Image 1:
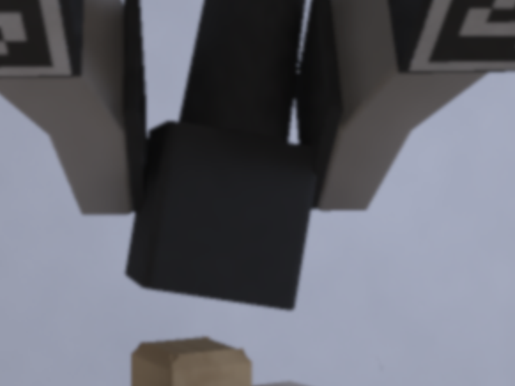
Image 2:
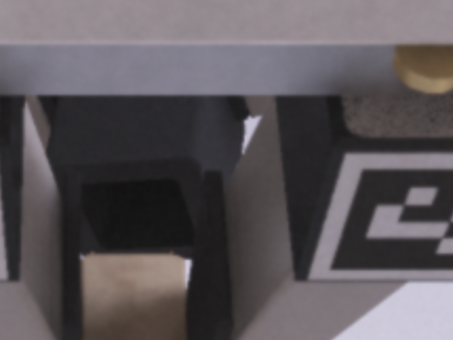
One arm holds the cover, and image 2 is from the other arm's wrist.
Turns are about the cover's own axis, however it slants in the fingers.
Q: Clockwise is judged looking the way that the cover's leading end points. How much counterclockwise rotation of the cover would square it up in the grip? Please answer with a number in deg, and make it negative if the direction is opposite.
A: -9

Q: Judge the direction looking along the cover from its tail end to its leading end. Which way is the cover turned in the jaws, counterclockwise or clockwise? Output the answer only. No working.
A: Counterclockwise

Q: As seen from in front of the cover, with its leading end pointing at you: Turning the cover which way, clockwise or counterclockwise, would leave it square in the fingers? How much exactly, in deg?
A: 9° counterclockwise

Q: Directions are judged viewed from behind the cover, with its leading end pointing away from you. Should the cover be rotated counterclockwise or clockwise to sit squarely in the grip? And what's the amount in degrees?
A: 9° clockwise
